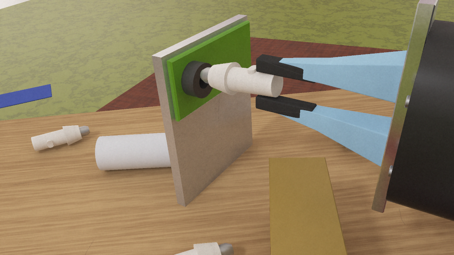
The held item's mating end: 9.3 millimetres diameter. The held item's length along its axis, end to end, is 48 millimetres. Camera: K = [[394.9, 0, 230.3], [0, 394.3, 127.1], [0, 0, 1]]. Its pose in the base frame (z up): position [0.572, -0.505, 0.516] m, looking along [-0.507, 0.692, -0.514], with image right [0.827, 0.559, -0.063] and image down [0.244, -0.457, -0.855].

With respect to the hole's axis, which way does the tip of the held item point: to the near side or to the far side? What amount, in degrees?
2° to the far side
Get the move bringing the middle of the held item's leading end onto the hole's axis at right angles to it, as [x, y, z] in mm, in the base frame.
[0.0, 6.9, -7.9]
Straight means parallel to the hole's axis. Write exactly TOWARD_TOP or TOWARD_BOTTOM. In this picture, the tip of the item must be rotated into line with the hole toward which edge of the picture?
TOWARD_TOP
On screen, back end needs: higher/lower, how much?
Lower, 4°
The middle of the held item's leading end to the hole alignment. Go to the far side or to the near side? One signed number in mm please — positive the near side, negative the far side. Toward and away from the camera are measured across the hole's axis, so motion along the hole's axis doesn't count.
-9.9
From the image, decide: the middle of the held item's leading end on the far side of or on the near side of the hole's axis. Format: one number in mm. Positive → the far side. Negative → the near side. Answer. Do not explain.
-9.9
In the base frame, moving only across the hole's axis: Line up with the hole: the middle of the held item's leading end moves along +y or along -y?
+y
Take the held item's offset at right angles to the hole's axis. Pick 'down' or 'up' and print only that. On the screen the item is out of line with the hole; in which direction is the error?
up
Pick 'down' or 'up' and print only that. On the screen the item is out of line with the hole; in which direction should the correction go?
down
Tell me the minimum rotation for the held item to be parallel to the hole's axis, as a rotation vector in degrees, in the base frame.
[0, 4, 0]
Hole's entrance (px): (204, 80)
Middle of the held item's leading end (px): (203, 74)
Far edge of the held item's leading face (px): (206, 75)
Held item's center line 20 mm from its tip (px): (231, 78)
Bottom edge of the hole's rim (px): (202, 88)
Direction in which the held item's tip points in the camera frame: [-0.82, -0.18, 0.54]
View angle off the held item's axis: 52°
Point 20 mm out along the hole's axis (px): (231, 87)
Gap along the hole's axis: 5.7 mm
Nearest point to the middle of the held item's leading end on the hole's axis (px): (211, 82)
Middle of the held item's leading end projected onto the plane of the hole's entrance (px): (195, 73)
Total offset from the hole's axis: 10.5 mm
